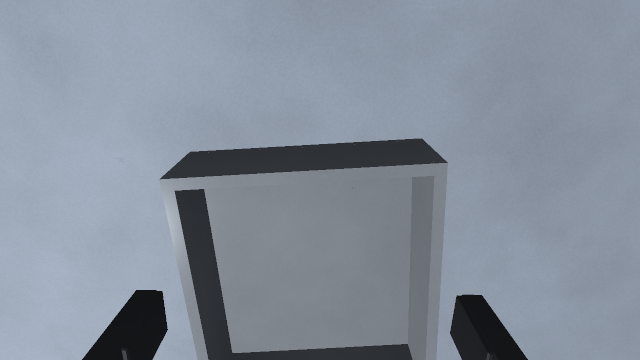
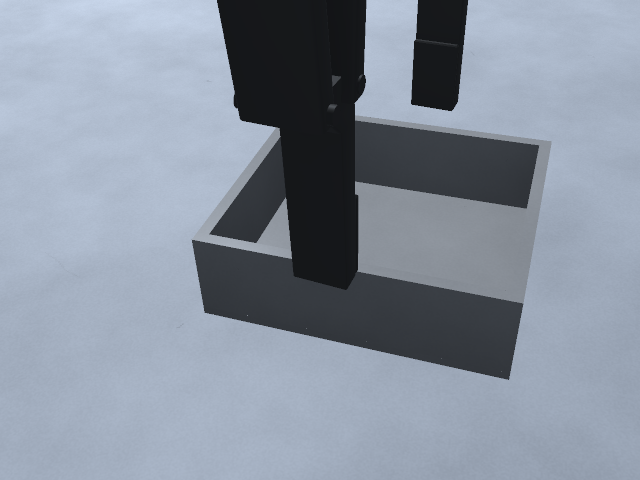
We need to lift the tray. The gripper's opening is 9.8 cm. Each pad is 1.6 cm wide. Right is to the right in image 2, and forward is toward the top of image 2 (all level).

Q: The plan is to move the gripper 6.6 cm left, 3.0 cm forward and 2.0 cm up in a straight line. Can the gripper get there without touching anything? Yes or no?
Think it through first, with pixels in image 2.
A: Path of the gripper's tip: (388, 174) to (195, 85)
Height above the table: 3.5 cm to 5.5 cm
Nothing is in the way.
Answer: Yes
